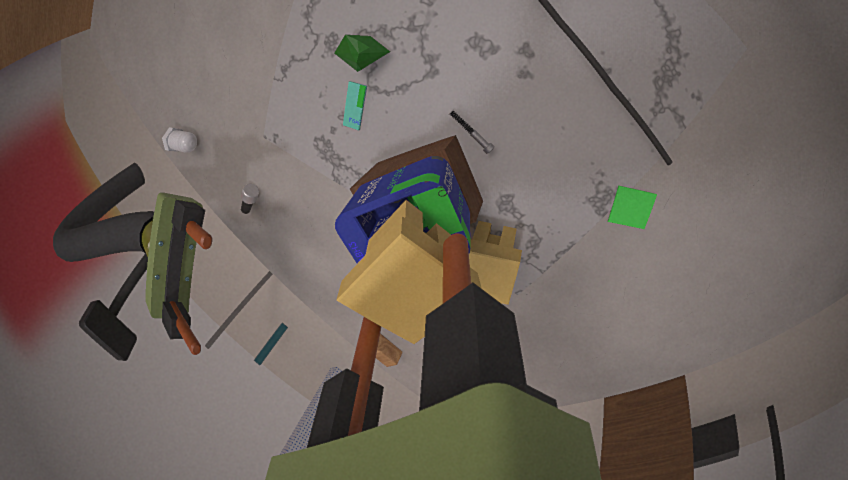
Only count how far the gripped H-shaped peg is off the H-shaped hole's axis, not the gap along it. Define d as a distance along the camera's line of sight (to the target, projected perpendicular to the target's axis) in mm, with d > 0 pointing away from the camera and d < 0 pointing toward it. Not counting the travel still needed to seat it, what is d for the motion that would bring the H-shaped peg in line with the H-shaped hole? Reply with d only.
8
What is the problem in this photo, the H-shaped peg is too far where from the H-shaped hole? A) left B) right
B
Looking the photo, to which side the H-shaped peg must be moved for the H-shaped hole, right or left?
Left
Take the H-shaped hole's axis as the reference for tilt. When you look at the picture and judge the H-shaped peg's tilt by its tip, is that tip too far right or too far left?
The tip is too far left.
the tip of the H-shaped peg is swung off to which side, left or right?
left
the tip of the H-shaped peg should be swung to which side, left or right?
right
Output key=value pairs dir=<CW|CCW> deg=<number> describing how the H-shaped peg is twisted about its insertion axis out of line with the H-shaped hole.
dir=CCW deg=23.7
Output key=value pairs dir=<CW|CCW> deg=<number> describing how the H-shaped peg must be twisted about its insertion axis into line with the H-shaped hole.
dir=CW deg=23.7
